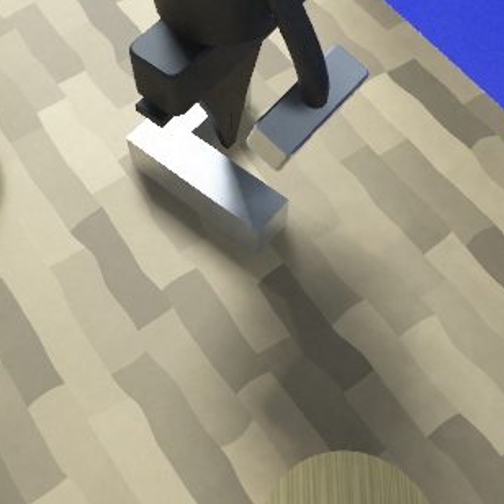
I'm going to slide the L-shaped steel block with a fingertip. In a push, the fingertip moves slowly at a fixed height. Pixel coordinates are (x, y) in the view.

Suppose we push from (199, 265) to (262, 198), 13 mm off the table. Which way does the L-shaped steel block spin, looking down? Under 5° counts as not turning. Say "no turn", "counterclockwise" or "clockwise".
counterclockwise
